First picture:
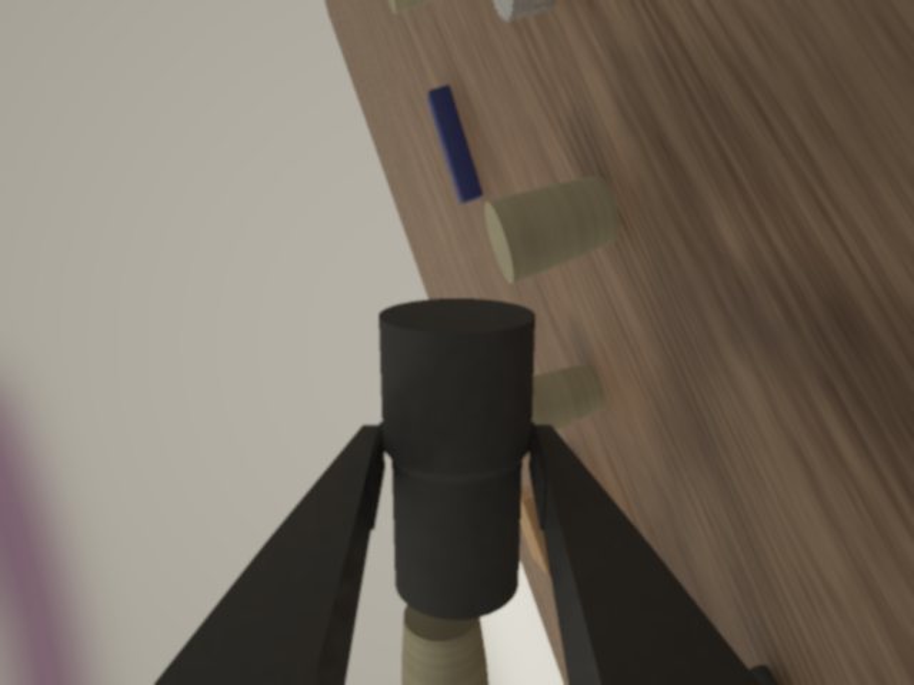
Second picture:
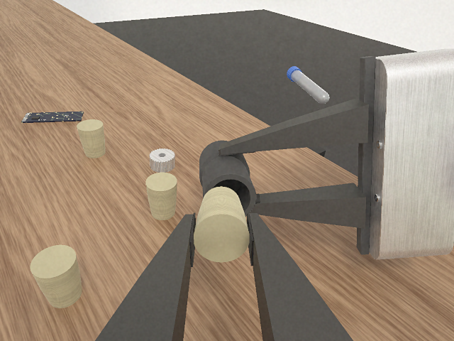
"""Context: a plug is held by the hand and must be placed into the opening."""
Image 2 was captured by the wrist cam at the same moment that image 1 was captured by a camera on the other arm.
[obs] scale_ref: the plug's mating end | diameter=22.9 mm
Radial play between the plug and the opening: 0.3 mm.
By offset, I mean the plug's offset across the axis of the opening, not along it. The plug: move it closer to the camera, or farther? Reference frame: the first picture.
Closer

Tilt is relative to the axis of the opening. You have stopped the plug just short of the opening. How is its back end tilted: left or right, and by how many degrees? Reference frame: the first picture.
Right, 2.2°

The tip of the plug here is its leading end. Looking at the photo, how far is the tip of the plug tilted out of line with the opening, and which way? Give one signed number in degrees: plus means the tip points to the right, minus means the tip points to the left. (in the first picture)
-2.2°

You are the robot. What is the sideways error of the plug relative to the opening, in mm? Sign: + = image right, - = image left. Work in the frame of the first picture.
-4 mm

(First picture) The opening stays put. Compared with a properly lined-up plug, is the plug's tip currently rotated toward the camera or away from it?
The tip is rotated 3.7° toward the camera.

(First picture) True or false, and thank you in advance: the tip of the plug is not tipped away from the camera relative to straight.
True

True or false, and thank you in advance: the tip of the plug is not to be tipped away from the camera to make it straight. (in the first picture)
False
